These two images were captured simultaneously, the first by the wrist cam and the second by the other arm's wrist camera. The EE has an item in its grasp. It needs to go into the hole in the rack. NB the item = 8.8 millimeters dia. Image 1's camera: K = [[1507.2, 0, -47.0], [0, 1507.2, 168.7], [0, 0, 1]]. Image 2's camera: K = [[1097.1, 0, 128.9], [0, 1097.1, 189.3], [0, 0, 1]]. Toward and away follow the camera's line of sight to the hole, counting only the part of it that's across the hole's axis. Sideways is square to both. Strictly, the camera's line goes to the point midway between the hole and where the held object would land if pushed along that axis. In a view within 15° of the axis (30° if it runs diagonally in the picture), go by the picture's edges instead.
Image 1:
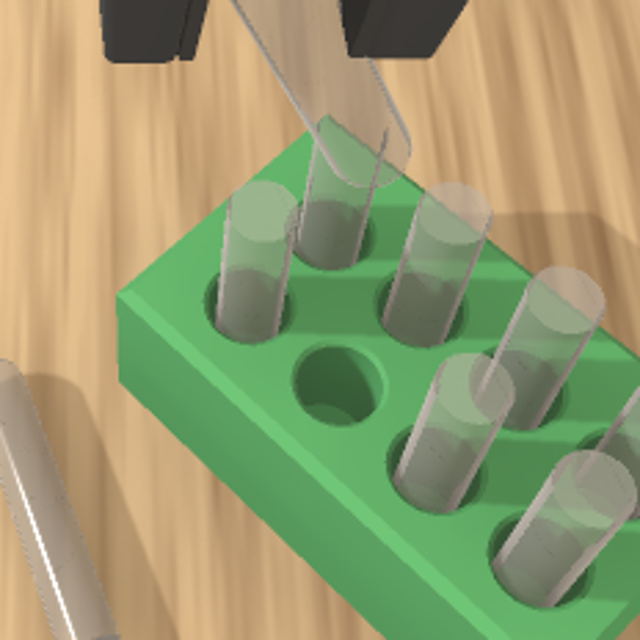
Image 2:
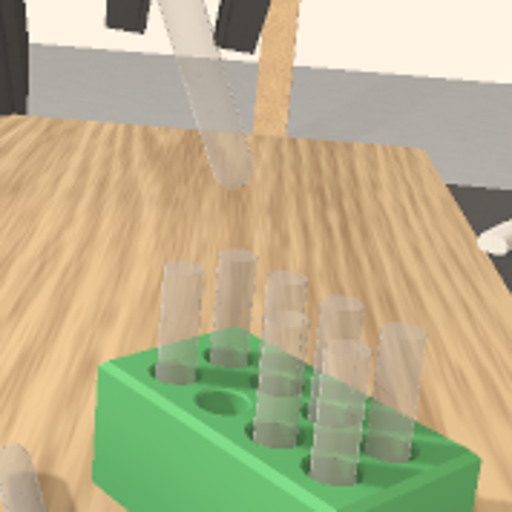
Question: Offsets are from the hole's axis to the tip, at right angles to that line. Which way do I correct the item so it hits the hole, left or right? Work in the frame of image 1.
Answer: right

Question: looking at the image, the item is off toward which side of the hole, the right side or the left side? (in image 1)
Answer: the left side

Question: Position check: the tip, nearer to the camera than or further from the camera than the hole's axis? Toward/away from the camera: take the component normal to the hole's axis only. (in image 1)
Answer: Further

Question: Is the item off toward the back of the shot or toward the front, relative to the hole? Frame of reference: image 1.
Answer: Toward the back

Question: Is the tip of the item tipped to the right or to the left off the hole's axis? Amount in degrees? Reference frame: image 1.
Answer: Right, 20°

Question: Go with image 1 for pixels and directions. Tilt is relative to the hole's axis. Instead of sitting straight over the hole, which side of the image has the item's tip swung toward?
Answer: Right

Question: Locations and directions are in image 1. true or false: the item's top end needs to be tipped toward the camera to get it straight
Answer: false

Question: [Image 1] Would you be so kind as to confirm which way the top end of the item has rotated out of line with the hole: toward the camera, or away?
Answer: Toward

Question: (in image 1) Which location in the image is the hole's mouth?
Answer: (339, 382)

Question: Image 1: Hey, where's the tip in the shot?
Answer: (378, 165)

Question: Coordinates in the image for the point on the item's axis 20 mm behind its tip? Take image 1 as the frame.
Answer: (328, 73)

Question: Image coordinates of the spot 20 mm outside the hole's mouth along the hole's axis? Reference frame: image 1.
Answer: (358, 316)

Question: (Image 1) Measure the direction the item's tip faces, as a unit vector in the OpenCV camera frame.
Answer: [0.46, 0.44, 0.77]

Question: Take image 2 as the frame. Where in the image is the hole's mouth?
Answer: (223, 401)

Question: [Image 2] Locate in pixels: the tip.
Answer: (239, 186)

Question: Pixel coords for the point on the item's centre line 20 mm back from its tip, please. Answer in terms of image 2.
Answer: (210, 96)

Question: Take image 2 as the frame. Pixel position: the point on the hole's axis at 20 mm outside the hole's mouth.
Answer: (230, 316)

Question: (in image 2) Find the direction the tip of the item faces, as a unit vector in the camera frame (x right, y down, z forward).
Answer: [0.31, 0.91, 0.27]

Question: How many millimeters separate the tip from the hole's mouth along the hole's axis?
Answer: 47.2 mm

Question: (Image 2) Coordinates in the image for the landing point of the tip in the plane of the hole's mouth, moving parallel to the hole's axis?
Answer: (220, 390)

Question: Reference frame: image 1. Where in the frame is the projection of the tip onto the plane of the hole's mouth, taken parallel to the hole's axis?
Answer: (331, 349)

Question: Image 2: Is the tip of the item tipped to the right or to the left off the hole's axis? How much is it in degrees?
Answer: Right, 21°

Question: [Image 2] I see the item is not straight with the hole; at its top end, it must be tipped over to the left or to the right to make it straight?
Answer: It must be tipped to the right.
